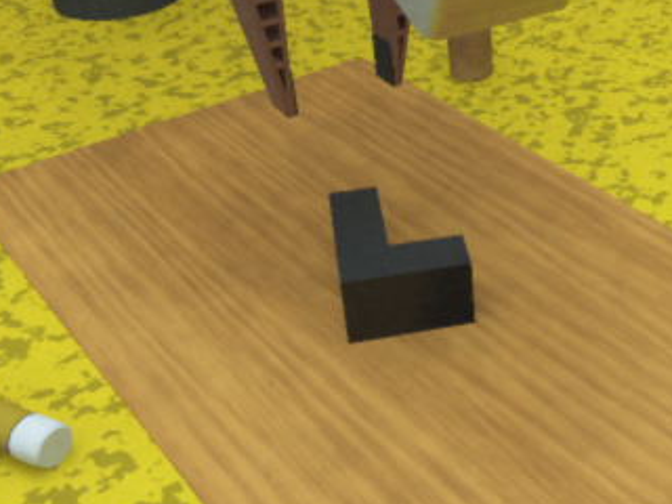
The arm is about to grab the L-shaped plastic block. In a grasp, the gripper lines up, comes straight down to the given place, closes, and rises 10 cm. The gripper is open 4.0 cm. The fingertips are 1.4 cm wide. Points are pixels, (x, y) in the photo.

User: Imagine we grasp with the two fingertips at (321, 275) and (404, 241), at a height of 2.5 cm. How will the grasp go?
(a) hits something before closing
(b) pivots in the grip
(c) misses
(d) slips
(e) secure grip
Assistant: e
